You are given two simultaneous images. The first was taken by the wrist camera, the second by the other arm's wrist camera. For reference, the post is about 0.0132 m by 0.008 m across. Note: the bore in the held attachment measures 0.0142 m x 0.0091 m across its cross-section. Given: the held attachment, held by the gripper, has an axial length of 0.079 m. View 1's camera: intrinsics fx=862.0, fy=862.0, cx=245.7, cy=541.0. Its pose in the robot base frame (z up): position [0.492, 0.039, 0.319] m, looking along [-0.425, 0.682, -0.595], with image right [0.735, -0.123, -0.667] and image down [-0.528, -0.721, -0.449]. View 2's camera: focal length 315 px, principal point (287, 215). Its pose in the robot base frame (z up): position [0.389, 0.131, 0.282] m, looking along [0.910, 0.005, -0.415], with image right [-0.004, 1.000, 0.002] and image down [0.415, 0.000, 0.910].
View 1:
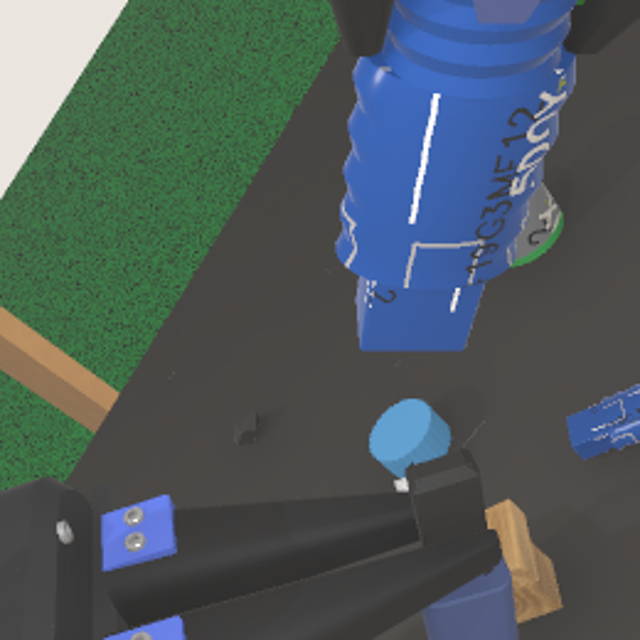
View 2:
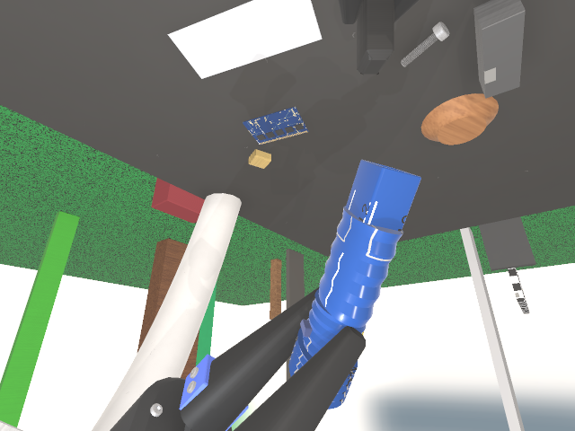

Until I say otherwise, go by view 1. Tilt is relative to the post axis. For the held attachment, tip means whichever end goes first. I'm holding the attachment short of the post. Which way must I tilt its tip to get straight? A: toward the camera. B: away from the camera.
A
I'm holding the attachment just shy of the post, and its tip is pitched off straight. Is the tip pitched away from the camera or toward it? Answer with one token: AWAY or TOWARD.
AWAY
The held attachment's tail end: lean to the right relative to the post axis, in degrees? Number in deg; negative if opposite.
16
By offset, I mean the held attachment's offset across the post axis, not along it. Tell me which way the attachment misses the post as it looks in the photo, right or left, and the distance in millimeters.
Left, 0.8 millimeters
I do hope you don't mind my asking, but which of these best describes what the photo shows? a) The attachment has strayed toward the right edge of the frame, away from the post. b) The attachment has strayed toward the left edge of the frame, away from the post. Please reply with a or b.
b
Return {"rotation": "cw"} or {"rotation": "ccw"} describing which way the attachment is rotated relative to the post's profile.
{"rotation": "cw"}
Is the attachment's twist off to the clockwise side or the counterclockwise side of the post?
clockwise
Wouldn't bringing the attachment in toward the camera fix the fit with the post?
Yes
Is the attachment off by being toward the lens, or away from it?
Away from the lens, 4.6 mm.
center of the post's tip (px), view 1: (440, 464)
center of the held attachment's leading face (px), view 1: (409, 323)
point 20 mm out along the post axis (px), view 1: (425, 385)
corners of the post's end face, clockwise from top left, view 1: (408, 463), (463, 445), (472, 465), (416, 483)
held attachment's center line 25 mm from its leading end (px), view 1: (435, 203)
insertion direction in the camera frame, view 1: [0.29, 0.63, 0.72]
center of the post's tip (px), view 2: (374, 67)
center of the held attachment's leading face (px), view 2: (389, 167)
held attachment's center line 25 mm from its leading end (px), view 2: (363, 242)
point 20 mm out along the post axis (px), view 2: (374, 134)
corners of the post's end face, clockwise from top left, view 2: (369, 58), (389, 58), (378, 75), (360, 75)
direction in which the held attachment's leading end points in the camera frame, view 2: [0.26, -0.93, -0.25]
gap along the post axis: 30.1 mm
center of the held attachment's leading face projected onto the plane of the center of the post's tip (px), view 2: (389, 67)
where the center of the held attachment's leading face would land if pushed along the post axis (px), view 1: (433, 448)
